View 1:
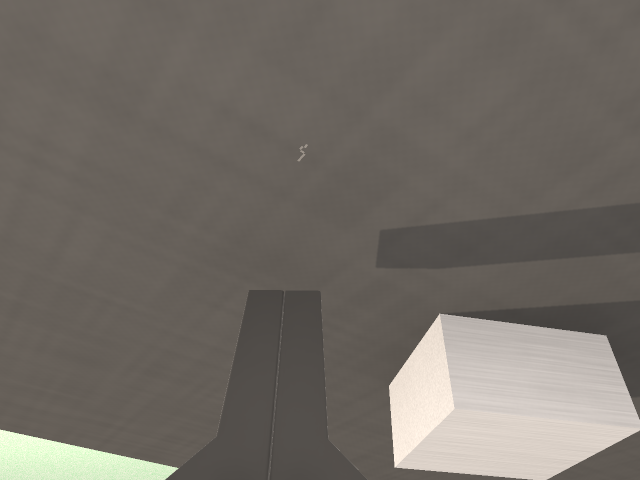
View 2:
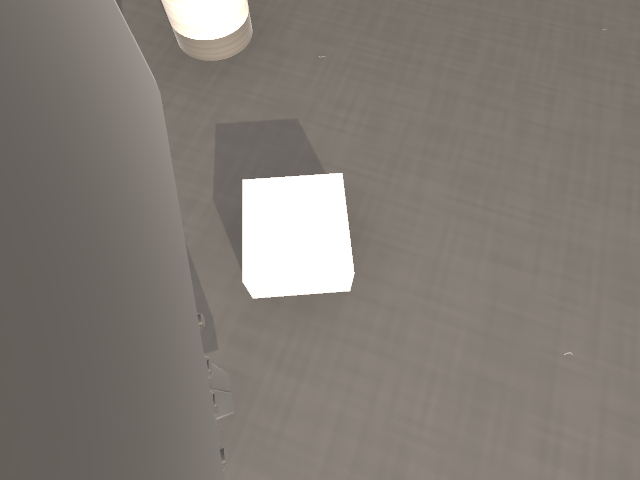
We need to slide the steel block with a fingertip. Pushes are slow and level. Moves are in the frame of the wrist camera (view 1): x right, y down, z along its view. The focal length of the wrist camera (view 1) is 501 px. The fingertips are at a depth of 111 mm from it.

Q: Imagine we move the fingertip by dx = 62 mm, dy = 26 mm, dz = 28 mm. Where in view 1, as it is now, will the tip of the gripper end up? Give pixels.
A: (518, 388)

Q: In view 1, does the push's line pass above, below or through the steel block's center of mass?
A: Above it

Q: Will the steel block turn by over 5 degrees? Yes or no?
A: Yes
